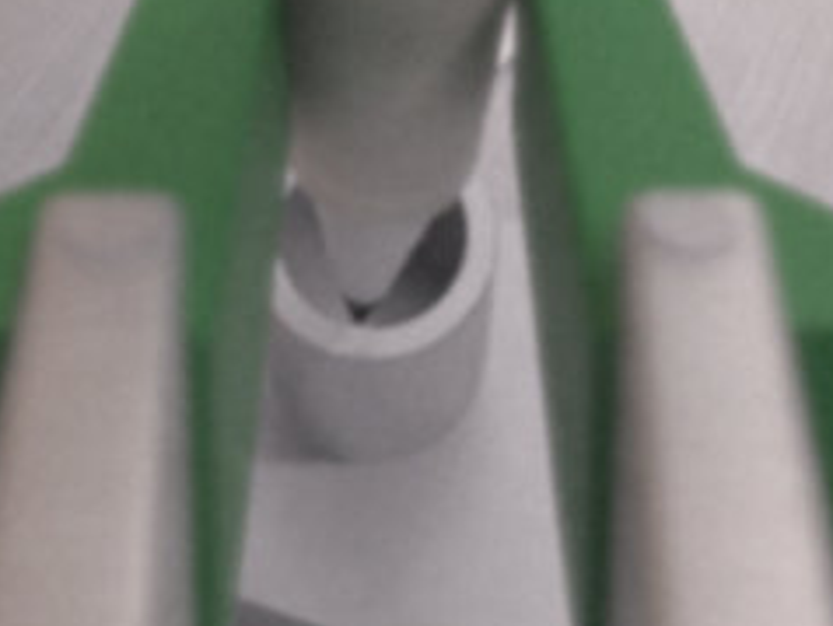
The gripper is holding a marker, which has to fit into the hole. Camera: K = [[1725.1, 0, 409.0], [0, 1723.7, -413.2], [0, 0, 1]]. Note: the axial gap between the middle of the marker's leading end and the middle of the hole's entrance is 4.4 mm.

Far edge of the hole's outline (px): [369, 139]
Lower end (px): [359, 317]
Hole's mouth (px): [373, 231]
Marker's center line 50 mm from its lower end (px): [390, 71]

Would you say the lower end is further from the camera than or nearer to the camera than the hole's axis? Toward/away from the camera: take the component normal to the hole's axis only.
Nearer

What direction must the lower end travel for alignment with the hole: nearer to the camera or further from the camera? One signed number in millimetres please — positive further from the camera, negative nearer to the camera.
10.6
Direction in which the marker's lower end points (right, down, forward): [-0.07, 0.70, 0.71]

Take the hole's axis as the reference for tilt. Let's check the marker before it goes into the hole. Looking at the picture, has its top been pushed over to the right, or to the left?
Right

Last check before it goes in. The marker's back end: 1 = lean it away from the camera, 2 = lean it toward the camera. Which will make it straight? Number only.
2

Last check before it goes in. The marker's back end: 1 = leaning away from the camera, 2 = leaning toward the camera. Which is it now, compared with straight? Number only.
1
